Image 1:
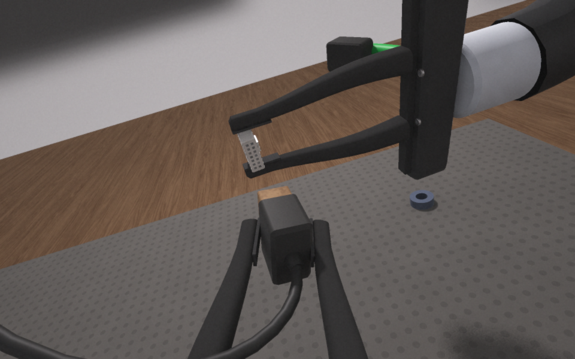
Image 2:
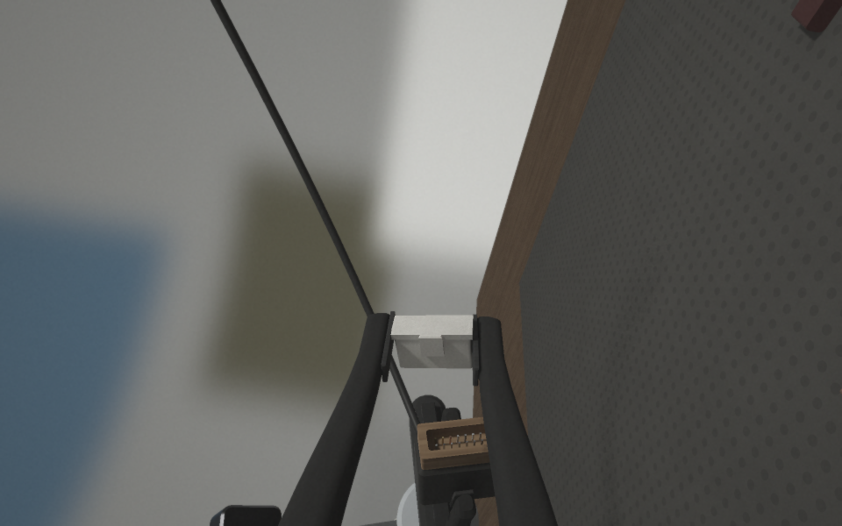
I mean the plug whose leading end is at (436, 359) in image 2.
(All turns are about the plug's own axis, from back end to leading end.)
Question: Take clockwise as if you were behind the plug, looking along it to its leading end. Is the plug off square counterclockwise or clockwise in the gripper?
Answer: Clockwise
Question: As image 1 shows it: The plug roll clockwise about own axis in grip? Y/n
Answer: No
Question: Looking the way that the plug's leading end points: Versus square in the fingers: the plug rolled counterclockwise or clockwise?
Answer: Clockwise
